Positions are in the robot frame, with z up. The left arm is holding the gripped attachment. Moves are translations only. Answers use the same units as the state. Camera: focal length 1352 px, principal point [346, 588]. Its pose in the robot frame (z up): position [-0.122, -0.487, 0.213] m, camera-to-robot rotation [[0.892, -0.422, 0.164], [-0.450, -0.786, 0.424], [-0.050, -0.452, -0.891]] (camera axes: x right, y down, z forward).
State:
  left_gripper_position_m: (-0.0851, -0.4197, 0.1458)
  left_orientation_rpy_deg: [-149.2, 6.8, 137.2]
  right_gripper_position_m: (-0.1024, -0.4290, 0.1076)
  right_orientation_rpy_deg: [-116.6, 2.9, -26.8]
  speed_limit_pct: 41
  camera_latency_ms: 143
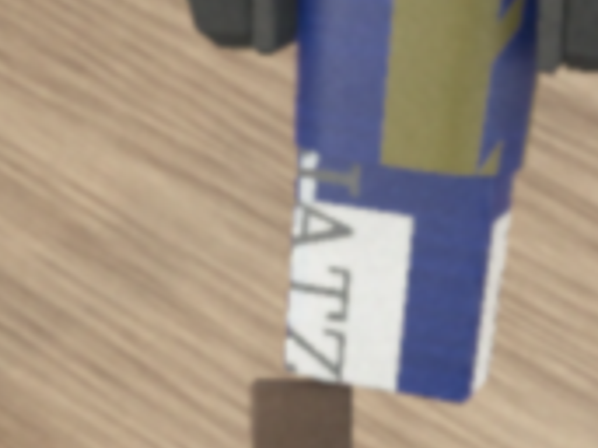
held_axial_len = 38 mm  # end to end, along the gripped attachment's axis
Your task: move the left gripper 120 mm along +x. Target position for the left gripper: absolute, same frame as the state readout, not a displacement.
(0.0349, -0.4197, 0.1458)
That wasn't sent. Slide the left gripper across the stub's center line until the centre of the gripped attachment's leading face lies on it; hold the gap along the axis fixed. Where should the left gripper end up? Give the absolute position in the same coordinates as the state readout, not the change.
(-0.0902, -0.4147, 0.1443)
